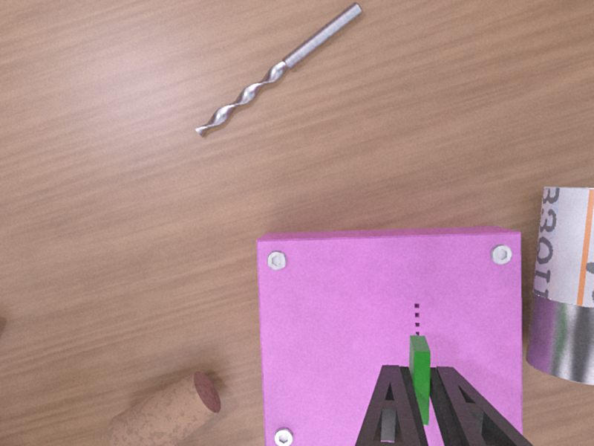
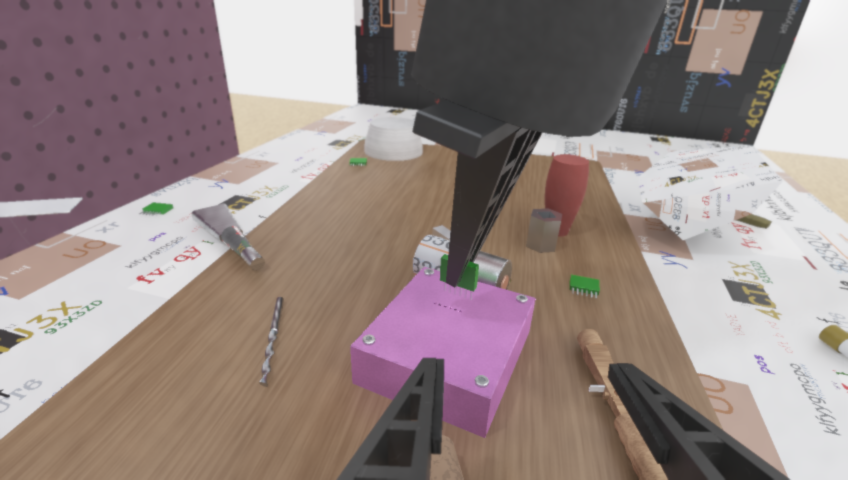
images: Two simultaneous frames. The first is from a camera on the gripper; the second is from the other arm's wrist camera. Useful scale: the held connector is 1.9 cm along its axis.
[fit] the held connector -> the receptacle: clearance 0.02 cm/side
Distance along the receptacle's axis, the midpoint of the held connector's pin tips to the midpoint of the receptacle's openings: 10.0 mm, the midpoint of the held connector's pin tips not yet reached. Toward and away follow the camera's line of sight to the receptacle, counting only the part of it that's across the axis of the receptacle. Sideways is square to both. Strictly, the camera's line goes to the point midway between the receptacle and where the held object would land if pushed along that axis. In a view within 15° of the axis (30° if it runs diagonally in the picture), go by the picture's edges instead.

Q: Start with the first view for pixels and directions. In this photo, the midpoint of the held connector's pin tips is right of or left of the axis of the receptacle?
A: left

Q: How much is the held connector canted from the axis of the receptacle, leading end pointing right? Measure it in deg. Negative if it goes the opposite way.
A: 3.5

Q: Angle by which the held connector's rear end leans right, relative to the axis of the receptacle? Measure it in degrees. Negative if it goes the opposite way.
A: -3.5

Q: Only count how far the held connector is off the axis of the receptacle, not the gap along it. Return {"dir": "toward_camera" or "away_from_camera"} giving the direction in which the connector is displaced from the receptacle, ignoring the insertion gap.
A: {"dir": "away_from_camera"}

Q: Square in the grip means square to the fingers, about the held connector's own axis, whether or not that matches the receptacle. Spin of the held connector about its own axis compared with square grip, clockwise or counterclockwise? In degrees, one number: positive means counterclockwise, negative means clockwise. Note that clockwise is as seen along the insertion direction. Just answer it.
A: 0.0
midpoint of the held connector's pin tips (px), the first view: (414, 360)
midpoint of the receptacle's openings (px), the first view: (417, 329)
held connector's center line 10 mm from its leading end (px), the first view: (417, 374)
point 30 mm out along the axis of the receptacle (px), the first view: (439, 367)
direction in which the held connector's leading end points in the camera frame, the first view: [0.13, -0.08, 0.99]
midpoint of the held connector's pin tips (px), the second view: (457, 295)
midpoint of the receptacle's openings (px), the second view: (447, 307)
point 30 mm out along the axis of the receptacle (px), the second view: (451, 250)
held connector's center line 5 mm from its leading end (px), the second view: (458, 286)
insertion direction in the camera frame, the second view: [-0.04, 0.88, 0.48]
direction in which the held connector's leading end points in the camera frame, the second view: [-0.01, 0.85, 0.53]
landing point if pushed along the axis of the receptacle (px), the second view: (455, 313)
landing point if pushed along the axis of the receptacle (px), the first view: (408, 348)
